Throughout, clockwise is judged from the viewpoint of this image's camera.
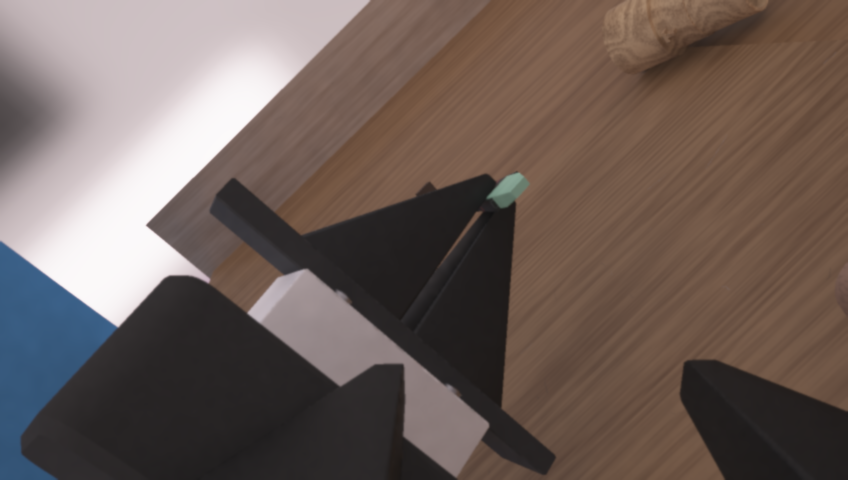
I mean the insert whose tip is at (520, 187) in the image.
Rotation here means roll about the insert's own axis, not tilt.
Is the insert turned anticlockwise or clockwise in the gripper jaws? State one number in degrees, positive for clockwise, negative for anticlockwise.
5
